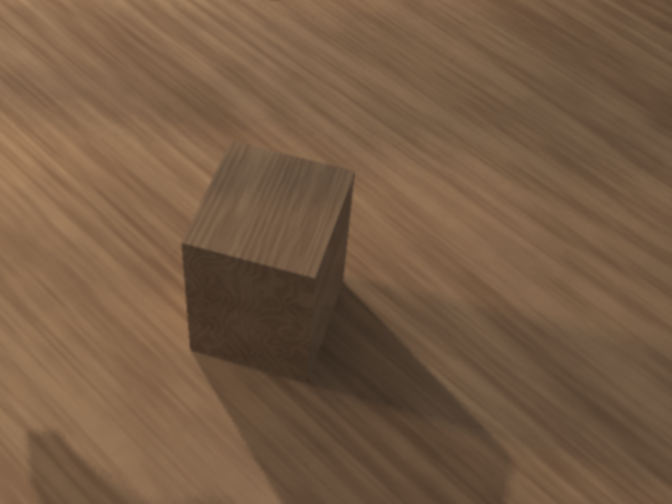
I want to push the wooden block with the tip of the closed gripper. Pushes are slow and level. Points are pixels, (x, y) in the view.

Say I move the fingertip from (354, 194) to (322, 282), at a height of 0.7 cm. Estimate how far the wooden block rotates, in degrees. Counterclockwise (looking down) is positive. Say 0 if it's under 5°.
-13
